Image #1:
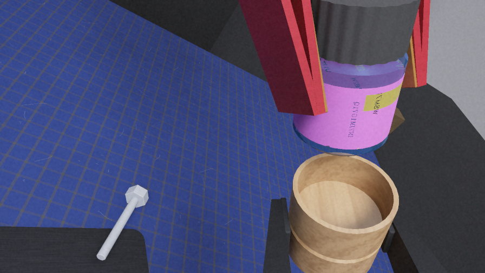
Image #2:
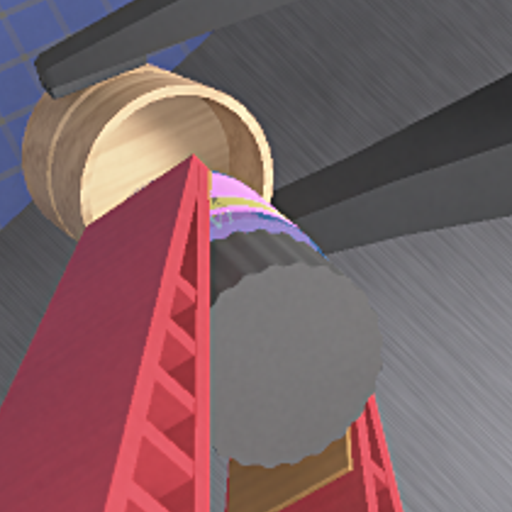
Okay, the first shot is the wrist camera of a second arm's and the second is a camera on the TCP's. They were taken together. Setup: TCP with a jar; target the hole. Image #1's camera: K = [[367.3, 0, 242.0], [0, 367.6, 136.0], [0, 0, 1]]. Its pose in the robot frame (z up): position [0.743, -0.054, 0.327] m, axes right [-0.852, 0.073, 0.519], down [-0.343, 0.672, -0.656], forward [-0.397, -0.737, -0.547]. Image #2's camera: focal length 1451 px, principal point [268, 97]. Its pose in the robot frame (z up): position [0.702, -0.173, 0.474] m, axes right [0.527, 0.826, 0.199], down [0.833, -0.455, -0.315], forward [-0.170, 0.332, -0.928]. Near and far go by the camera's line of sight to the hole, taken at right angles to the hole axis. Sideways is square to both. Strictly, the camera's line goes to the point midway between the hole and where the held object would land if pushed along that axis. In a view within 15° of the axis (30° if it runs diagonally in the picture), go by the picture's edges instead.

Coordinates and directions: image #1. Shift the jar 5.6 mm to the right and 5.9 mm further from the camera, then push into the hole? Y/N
No. That move goes the wrong way. Swing the jar's tail end 3 degrees to the right and 6 degrees nearer to the camera, pivoting on its leading end. Shift the jar 5.6 mm to the right and 5.9 mm nearer to the camera. Then guide it straight in.
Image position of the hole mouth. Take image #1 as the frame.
[344, 188]
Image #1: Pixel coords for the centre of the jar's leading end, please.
[338, 132]
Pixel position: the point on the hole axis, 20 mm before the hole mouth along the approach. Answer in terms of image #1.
[359, 137]
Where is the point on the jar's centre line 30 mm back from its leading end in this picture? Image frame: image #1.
[356, 24]
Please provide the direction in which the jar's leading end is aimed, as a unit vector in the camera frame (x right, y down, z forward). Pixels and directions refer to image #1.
[0.02, 0.81, 0.59]
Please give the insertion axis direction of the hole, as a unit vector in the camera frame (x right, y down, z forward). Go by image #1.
[0.00, 0.74, 0.67]
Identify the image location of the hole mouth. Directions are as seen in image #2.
[179, 187]
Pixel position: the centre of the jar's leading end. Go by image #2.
[182, 256]
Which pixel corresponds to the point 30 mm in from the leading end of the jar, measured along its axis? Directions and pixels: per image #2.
[260, 340]
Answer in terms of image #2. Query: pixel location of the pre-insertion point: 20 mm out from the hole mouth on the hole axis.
[239, 220]
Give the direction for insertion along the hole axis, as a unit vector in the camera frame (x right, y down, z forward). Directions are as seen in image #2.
[-0.44, -0.16, 0.88]
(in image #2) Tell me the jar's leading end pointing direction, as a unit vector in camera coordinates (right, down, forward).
[-0.35, -0.22, 0.91]
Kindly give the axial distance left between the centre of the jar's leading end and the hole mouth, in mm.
15.2 mm
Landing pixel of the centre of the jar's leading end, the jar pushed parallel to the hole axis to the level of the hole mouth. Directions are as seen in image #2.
[140, 228]
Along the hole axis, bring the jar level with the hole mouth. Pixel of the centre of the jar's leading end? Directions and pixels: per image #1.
[329, 169]
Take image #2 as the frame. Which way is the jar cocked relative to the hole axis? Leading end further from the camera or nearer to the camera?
Further
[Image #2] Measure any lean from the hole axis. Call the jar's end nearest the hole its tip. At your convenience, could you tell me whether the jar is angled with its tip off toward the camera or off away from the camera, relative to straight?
Away
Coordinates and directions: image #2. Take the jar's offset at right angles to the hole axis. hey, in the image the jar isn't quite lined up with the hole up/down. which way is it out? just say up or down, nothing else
down
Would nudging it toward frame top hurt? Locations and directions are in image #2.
No
